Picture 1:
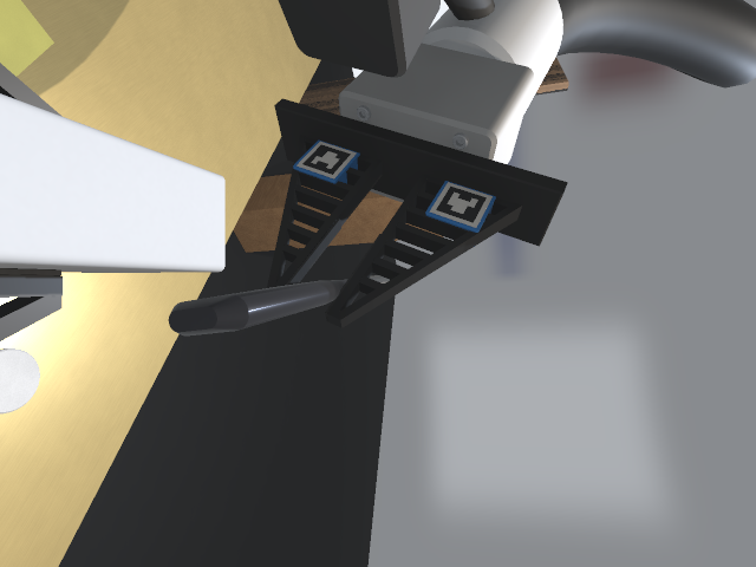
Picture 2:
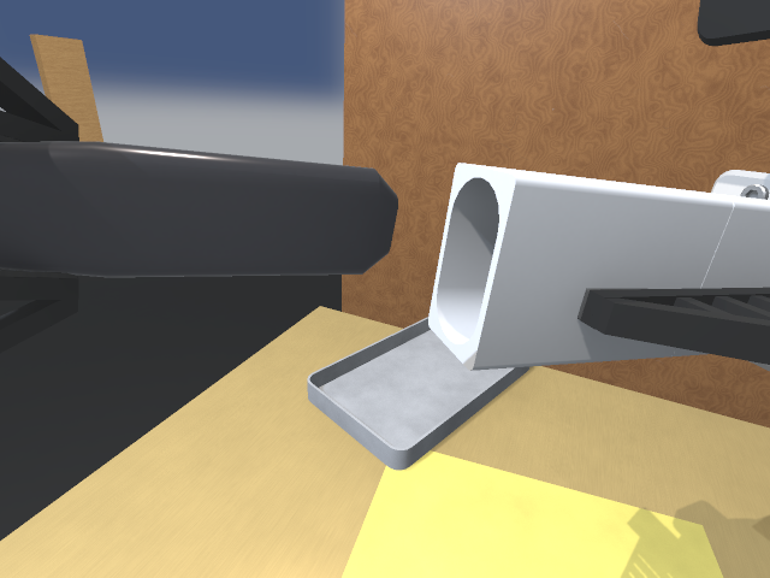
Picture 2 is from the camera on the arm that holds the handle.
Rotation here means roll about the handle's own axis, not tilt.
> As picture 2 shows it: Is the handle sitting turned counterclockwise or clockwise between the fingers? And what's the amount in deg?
clockwise, 28.6 deg

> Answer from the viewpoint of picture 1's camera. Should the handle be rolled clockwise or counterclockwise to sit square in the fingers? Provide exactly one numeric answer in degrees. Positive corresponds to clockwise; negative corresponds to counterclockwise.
28.6

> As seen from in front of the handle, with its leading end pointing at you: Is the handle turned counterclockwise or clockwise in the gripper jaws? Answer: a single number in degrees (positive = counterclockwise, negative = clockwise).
28.6
